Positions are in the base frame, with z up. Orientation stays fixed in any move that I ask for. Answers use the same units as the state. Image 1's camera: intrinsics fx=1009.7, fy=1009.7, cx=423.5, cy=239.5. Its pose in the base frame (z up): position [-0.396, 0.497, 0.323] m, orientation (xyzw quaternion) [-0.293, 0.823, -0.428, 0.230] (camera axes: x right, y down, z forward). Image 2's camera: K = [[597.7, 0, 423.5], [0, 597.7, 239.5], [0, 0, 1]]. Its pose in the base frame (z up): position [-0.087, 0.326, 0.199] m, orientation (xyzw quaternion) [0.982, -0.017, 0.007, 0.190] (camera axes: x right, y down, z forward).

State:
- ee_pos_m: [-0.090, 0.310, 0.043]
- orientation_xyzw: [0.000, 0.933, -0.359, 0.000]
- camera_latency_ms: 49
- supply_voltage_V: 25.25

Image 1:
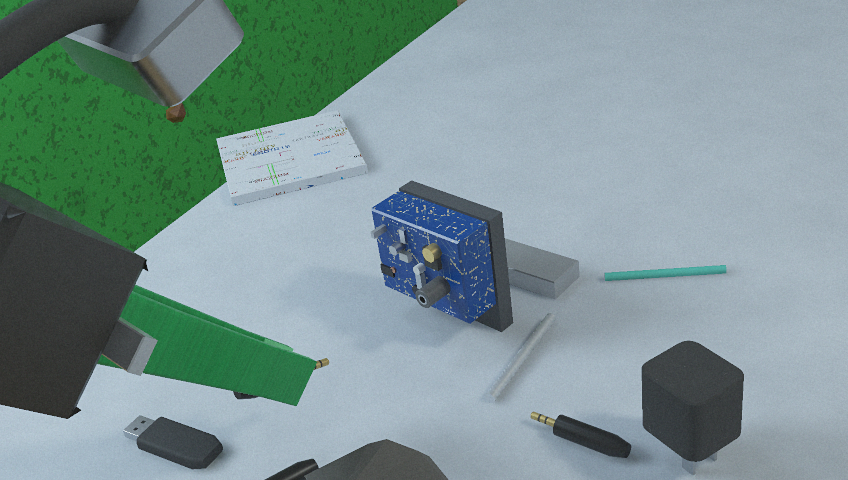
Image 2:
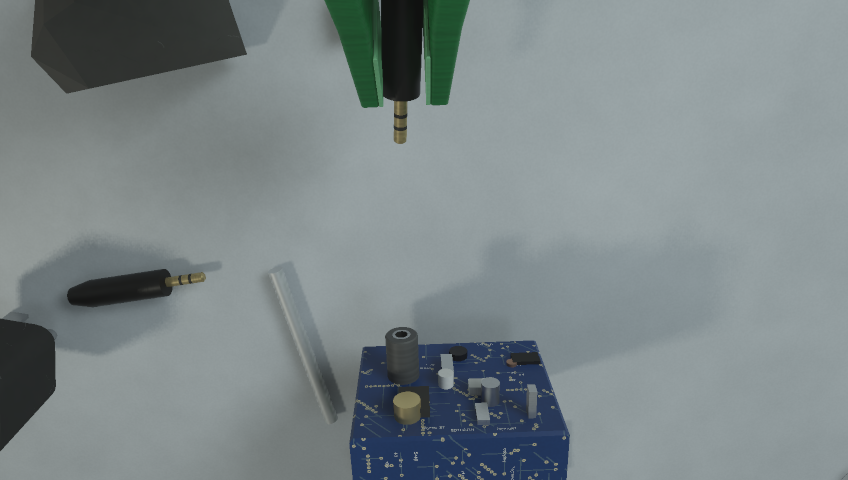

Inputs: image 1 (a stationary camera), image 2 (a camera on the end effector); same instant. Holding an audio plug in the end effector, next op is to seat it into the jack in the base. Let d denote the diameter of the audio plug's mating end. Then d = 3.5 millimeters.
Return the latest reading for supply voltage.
25.25 V
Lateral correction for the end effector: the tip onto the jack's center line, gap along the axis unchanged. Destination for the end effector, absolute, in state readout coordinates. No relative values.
[-0.092, 0.310, 0.042]
